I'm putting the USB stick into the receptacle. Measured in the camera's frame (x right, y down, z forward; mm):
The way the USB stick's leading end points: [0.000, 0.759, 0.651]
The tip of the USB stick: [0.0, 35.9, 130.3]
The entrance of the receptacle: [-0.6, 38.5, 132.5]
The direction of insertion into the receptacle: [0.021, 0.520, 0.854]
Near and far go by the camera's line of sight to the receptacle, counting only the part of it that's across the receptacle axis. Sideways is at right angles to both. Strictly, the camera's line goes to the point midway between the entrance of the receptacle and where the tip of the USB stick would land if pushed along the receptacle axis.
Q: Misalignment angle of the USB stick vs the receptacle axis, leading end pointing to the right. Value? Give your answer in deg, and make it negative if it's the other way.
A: -3
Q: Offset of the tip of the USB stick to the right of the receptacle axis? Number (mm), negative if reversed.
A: 0.8
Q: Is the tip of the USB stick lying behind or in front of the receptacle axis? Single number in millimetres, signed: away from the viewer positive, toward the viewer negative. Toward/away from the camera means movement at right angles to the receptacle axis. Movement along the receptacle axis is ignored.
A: 1.0
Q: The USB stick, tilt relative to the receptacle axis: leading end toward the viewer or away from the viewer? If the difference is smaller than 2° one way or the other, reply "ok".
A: Toward
